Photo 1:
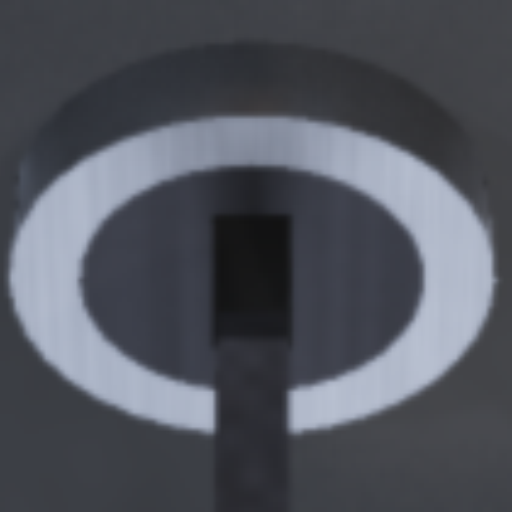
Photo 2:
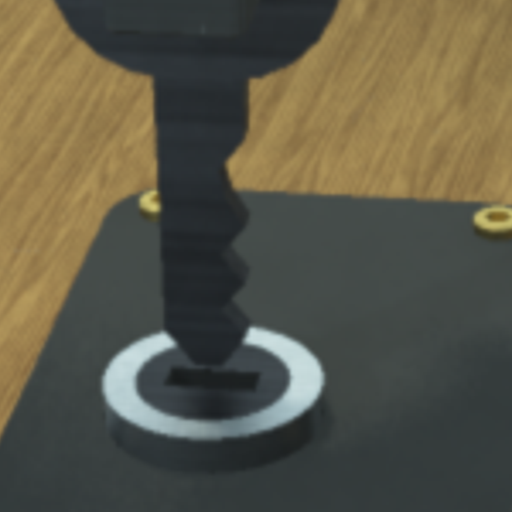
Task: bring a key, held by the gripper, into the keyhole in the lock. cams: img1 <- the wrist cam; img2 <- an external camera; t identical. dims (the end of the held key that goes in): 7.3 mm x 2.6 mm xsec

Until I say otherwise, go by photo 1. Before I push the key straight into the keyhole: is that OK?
Yes. It's lined up and straight, so guide it straight in.
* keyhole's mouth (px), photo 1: (252, 281)
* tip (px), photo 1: (252, 329)
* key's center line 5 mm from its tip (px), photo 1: (252, 452)
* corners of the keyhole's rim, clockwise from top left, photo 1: (210, 214), (293, 214), (291, 347), (212, 347)
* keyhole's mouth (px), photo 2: (212, 379)
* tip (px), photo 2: (211, 358)
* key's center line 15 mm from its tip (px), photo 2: (205, 200)
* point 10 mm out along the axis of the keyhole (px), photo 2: (208, 276)
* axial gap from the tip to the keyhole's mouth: 2.1 mm
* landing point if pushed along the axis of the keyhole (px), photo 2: (212, 379)
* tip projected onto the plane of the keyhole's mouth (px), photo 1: (252, 281)
